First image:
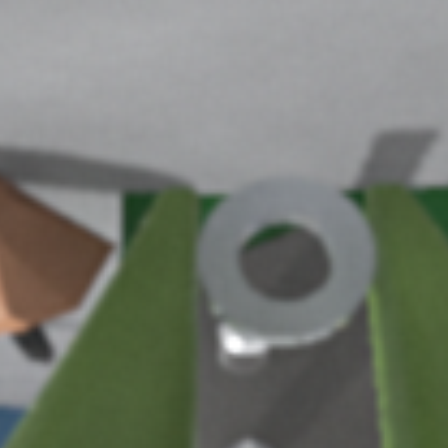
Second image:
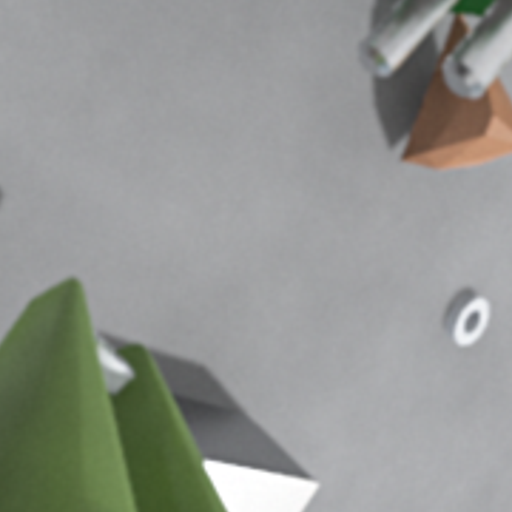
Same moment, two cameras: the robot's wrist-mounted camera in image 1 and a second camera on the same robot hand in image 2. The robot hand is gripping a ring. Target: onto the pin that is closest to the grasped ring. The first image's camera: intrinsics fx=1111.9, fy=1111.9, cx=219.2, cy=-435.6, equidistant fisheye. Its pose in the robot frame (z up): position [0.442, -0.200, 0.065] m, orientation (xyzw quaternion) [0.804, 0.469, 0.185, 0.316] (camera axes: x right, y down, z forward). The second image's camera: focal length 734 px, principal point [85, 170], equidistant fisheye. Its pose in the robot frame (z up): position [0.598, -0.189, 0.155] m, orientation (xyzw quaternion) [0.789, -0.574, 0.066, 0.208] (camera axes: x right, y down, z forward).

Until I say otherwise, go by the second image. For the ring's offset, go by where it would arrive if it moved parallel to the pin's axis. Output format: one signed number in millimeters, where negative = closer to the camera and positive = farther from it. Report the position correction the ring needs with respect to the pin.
4.3
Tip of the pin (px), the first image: [248, 327]
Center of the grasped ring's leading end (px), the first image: [284, 265]
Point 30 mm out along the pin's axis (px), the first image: [252, 300]
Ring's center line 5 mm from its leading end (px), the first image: [286, 256]
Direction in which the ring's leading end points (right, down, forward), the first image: [0.00, 0.73, 0.68]
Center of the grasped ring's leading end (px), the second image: [101, 340]
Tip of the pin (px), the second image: [369, 65]
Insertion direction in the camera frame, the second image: [0.72, -0.69, 0.08]
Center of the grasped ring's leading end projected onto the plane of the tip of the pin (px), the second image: [377, 60]
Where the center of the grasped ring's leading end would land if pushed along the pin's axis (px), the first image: [259, 348]
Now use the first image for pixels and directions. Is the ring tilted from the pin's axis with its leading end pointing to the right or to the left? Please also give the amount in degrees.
0 deg
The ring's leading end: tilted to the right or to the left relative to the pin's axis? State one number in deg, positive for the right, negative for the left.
0
